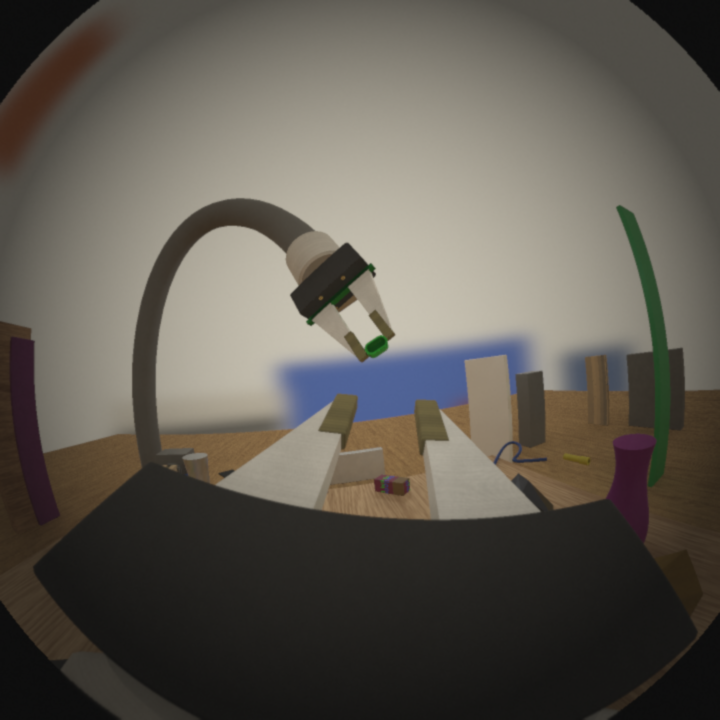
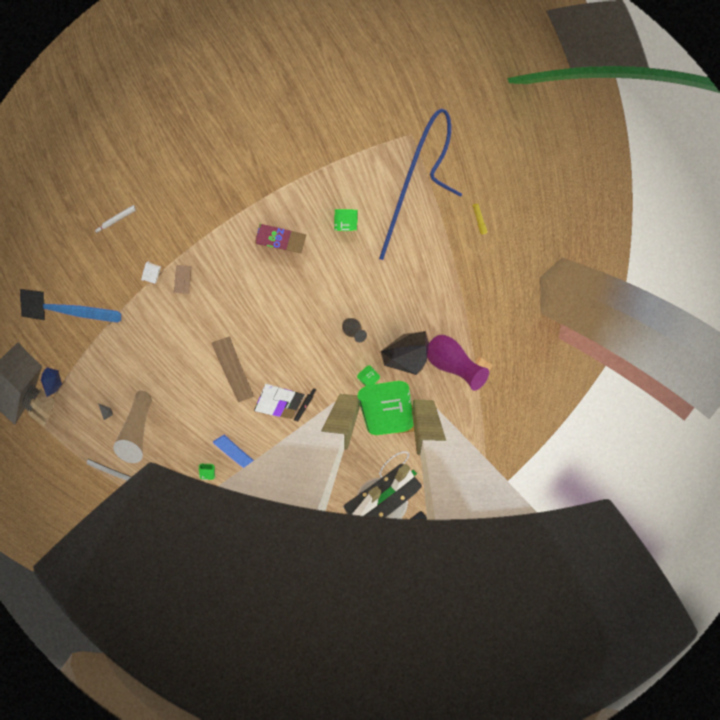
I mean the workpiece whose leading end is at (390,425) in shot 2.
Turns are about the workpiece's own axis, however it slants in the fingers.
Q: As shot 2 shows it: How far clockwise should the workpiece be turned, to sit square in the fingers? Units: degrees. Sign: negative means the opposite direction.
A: 3.7
